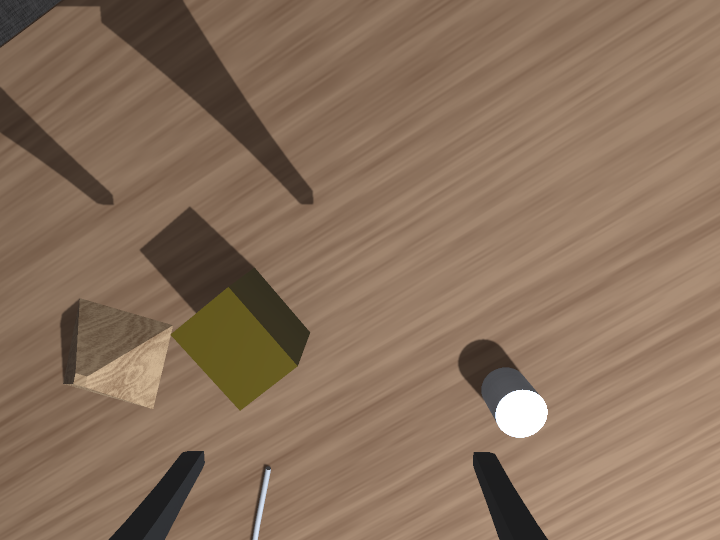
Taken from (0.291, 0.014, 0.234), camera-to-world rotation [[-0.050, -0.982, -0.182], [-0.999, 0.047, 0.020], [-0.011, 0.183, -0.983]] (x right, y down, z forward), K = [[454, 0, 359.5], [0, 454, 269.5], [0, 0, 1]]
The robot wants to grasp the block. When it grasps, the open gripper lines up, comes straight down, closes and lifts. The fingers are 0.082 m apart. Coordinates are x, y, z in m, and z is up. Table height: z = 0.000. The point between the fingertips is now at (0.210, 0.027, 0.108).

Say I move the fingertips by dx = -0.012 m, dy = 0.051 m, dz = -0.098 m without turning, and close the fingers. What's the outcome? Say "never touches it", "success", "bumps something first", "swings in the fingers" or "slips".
slips

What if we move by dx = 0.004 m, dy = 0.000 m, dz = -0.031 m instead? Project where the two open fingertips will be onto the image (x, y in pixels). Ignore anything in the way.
(232, 398) and (453, 399)

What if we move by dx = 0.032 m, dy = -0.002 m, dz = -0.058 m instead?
(249, 306) and (445, 306)
